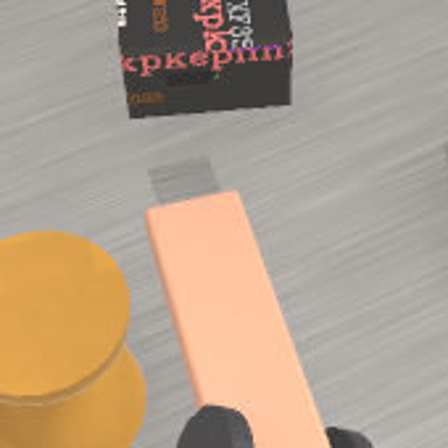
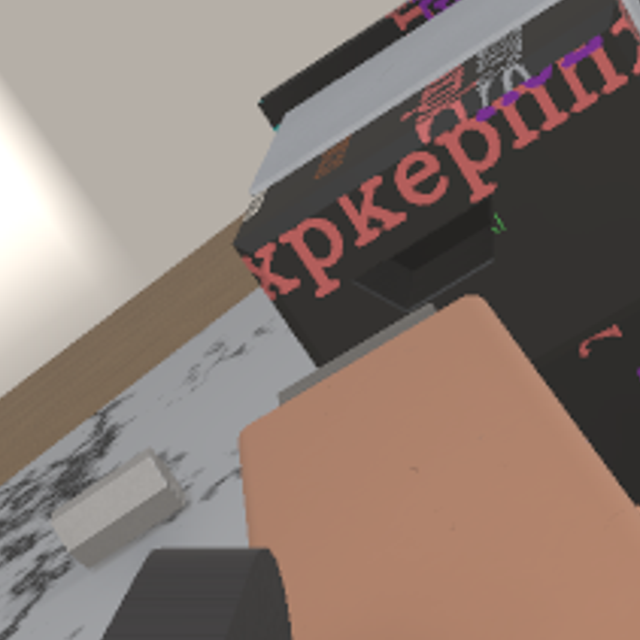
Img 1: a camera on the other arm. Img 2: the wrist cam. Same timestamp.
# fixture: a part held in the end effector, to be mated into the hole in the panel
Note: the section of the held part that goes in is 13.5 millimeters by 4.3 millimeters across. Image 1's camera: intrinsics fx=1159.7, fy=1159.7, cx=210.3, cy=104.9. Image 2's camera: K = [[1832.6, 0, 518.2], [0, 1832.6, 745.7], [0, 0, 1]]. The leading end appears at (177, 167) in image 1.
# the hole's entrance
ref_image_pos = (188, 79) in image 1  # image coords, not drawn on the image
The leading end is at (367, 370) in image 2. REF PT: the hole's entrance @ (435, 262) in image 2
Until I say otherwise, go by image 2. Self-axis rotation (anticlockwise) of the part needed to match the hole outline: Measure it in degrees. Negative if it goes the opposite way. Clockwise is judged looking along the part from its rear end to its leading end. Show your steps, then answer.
Across its leading end, its midline runs from (298, 411) to (437, 329)
Matched to the hole, that would run from (301, 415) to (435, 325)
So it's rolled about 3° clockwise
So: +3
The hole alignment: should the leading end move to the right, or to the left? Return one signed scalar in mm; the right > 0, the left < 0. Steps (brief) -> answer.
Leading end at (367, 370), hole at (435, 262)
Gap along the axis ≈ 26.5 mm
Pushed straight in, it lands at (387, 268)
Its miss has a component of 46.2 px to the left
Scale that way ≈ 11.38 px/mm
Offset = 46.2 / 11.38 = 4.1 mm
So: +4.1
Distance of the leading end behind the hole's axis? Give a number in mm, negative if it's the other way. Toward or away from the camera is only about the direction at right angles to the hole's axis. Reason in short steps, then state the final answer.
Image 2: leading end at (367, 370), hole at (435, 262)
Image 1: leading end at (177, 167), hole at (188, 79)
Let g be the gap along the axis, d the offset away from image 2's camera, and s the offset to the right in image 2
s ≈ -4.1 mm
In image 2 it looks 8.5 mm out along the axis: 0.28 g + 0.96 d + 0.04 s = 8.5
In image 1 it looks 18.5 mm out along the axis: 0.74 g + 0.5 d + 0.45 s = 18.5
Solving: g = 26.6 mm, d = 1.3 mm
So: +1.3
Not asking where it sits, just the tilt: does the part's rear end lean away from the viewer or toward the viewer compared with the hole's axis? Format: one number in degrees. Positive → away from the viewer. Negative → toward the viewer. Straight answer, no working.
-7
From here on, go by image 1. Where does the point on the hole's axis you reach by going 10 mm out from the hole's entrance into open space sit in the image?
(190, 112)
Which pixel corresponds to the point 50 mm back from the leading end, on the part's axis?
(243, 370)
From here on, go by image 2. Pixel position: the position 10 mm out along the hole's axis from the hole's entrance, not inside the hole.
(431, 297)
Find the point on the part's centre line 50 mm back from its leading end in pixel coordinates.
(456, 600)
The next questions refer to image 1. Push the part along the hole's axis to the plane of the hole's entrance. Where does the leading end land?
(170, 76)
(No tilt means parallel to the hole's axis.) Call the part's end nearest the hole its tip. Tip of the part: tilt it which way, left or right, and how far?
11° to the right
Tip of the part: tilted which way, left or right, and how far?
11° to the left
